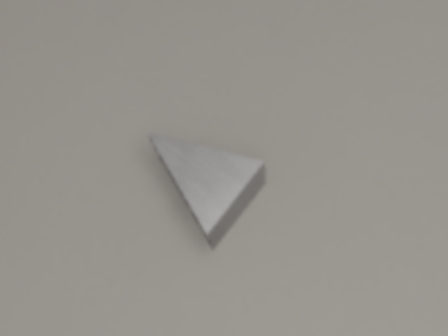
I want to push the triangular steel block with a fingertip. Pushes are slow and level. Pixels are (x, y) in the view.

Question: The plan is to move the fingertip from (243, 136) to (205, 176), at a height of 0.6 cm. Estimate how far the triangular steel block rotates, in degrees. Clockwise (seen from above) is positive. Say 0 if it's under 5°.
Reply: -28
